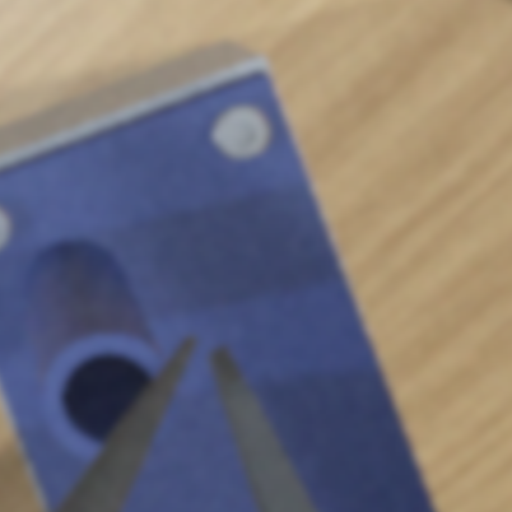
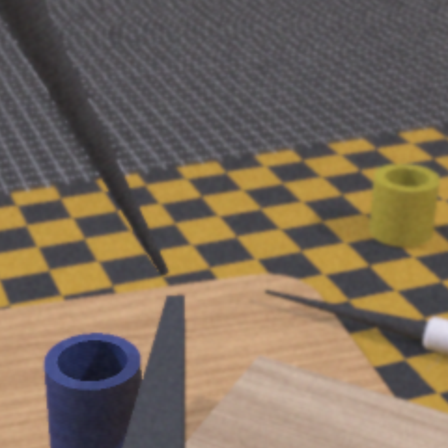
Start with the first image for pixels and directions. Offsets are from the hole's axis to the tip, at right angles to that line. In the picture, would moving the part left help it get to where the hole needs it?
Yes

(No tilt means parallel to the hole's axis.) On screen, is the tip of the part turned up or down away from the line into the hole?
up

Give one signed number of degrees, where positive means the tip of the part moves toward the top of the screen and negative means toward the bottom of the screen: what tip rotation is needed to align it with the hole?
-13

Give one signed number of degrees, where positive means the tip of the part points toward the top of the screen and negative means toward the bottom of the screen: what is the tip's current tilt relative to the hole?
13

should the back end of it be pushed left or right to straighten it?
right

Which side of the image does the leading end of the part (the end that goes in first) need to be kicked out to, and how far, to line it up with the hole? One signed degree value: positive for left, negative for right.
20°

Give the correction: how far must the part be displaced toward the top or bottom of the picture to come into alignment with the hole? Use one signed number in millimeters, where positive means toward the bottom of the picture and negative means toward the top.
+8 mm
